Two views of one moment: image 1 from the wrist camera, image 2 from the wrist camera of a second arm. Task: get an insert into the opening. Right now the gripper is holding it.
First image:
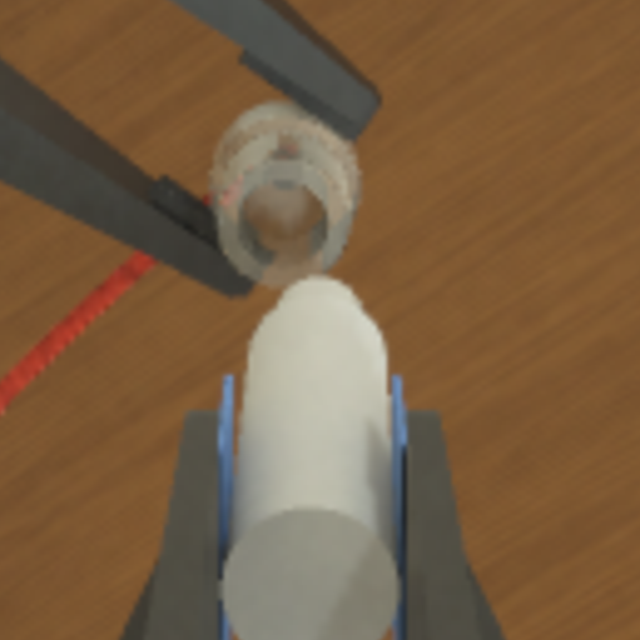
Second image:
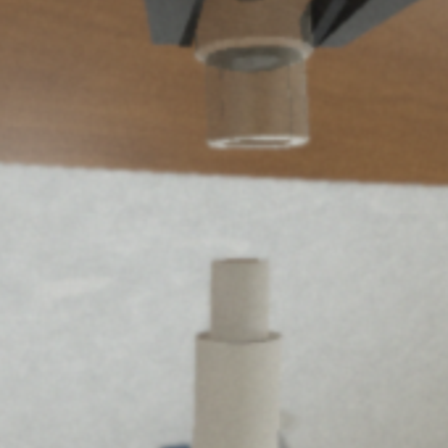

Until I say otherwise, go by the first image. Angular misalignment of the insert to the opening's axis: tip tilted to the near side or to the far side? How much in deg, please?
near side, 0.5 degrees
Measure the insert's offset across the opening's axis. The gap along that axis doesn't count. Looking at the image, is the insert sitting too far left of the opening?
No
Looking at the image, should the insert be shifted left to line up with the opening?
Yes
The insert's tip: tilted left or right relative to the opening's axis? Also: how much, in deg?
right, 0.8 degrees
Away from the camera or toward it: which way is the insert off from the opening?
away
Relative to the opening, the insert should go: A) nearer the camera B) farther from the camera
A
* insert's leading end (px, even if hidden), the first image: (318, 318)
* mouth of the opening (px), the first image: (282, 224)
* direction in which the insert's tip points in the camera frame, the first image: [0.01, -0.22, 0.98]
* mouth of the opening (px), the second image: (257, 143)
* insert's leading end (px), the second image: (240, 260)
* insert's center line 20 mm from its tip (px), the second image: (237, 379)
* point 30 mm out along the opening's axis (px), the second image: (259, 335)
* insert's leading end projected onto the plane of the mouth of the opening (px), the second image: (238, 147)
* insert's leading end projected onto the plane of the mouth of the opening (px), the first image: (318, 265)
